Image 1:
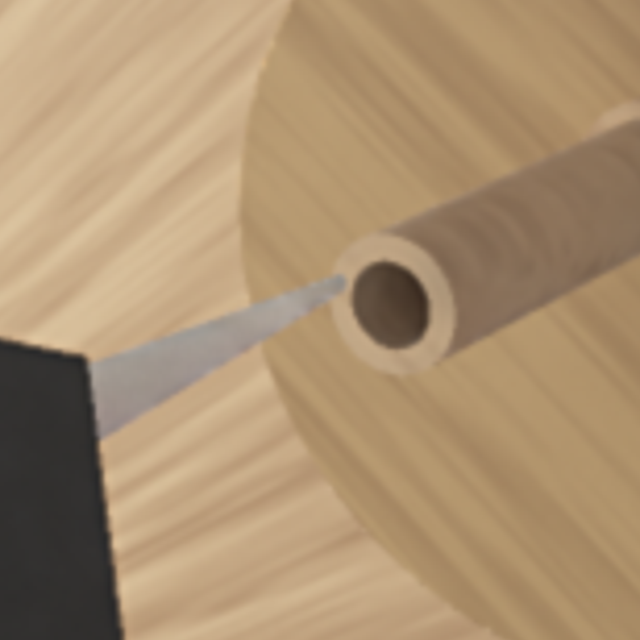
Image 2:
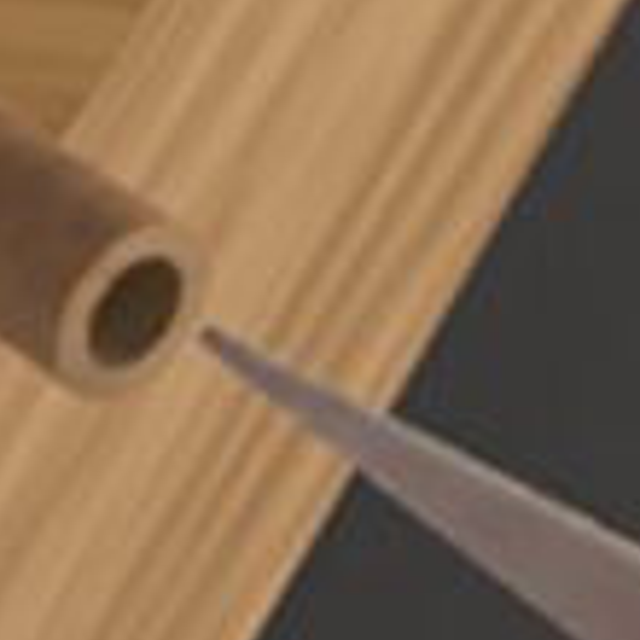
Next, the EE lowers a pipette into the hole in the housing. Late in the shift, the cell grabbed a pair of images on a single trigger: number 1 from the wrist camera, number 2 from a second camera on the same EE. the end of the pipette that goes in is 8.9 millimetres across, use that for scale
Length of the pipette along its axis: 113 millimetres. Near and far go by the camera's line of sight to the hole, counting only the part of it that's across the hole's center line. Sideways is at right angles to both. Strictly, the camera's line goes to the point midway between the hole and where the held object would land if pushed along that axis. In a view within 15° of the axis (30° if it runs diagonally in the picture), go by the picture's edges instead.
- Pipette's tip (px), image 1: x=340, y=282
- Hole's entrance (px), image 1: x=390, y=305
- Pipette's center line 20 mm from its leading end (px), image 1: x=212, y=344
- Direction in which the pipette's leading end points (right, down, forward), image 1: [0.75, -0.35, 0.56]
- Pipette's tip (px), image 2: x=206, y=335
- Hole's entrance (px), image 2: x=135, y=312
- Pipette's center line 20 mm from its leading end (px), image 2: x=396, y=457
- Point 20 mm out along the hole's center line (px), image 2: x=321, y=439
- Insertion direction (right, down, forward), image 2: [-0.74, -0.37, 0.57]
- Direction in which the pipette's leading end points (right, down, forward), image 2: [-0.74, -0.35, 0.57]
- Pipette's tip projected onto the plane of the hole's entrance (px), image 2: x=175, y=314
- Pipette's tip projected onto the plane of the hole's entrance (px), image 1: x=361, y=273
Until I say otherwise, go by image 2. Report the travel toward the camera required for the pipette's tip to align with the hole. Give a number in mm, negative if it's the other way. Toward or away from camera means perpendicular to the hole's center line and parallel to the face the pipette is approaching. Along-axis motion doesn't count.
4.3
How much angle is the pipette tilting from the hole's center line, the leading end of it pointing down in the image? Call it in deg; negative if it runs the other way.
1
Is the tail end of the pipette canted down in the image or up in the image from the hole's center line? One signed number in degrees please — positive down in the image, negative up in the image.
-1
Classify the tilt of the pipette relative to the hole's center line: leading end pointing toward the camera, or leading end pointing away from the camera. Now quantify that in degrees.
1° away
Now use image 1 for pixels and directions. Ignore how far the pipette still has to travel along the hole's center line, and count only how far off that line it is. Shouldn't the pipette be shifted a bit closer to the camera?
Yes
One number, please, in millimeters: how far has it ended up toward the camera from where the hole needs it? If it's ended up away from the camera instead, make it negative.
-1.5 mm
